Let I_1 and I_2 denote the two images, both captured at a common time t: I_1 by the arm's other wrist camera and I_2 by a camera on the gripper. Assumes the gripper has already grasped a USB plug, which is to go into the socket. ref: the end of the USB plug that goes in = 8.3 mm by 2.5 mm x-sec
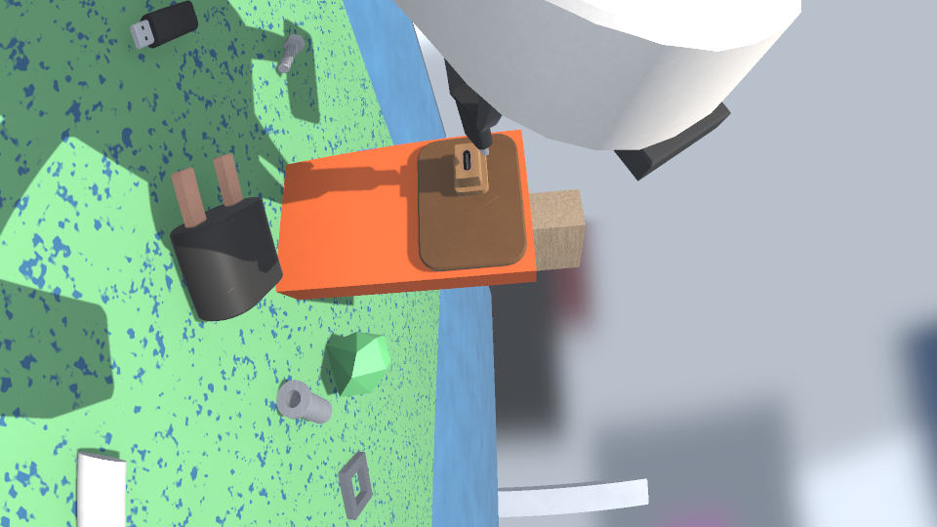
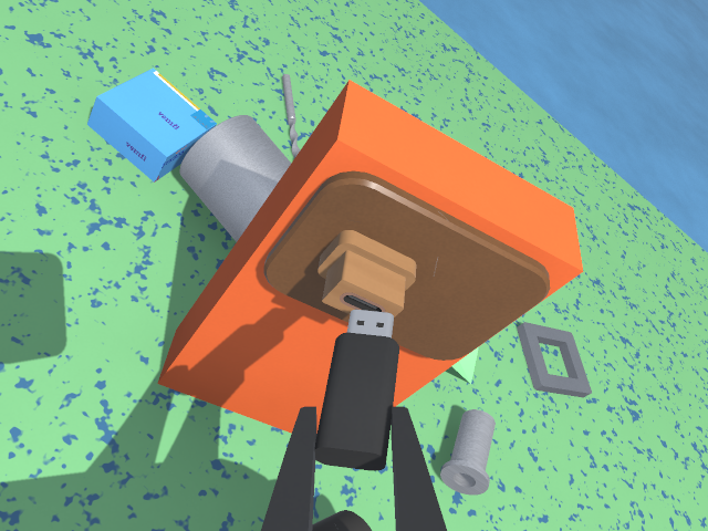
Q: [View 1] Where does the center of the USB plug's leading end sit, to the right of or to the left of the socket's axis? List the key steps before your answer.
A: Tip at (481, 147), socket at (466, 160)
Gap along the axis ≈ 6.7 mm
Pushed straight in, it lands at (483, 156)
Its miss has a component of 17.0 px right
Scale that way ≈ 2.68 px/mm
Offset = 17.0 / 2.68 = 6.3 mm
Answer: Right

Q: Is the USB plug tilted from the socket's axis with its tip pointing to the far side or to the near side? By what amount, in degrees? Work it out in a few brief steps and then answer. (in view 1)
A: Tip at (481, 147)
20 mm back along its center line: (473, 115)
If it were straight, that would be at (473, 117)
The difference has a component of 1.9 px to the far side
At about 2.55 px/mm, that's 1.9 / 2.55 = 0.7 mm
Its tail end leans asin(0.7 / 20) = 2° that way, so its tip points to the near side
Answer: 2 degrees to the near side

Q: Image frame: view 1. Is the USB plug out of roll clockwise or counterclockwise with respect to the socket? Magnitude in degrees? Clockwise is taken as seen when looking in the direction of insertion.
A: 31 degrees counterclockwise
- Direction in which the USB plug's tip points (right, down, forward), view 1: [0.15, 0.28, 0.95]
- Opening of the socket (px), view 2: (362, 304)
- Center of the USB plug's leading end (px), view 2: (372, 314)
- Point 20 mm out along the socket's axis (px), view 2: (351, 390)
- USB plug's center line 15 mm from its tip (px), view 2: (361, 380)
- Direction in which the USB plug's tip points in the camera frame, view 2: [0.14, -0.73, 0.67]
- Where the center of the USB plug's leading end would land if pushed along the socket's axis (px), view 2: (375, 287)

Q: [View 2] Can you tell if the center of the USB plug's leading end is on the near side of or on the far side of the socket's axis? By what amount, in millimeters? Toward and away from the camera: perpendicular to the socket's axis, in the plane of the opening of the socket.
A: 6.0 mm to the near side

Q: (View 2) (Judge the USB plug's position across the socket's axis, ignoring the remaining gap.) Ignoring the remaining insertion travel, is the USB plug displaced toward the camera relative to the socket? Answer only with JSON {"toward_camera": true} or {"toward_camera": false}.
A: {"toward_camera": true}
